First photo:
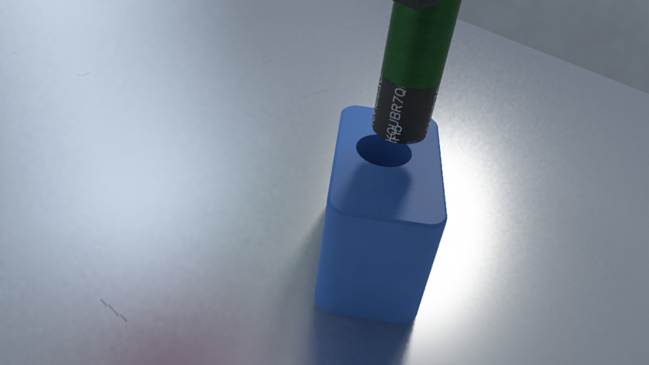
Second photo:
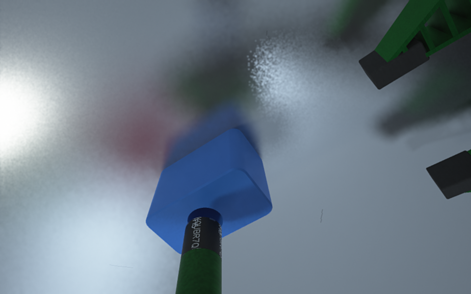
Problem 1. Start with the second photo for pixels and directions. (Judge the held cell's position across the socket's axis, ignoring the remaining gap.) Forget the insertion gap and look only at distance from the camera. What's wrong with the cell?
Too close to the camera.
